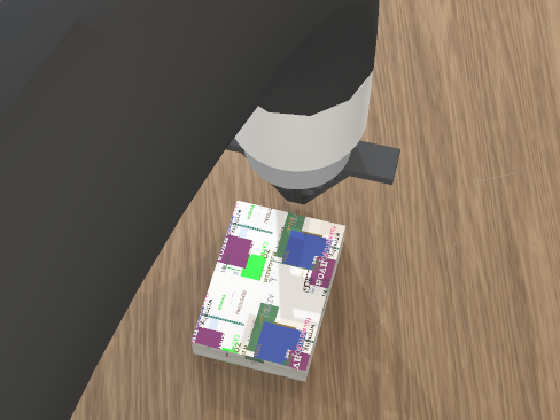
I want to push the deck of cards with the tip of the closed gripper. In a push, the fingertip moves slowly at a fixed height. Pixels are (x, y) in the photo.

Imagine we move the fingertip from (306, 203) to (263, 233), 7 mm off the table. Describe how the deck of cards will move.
It slides, and turns counterclockwise by about 10° (seen from above).
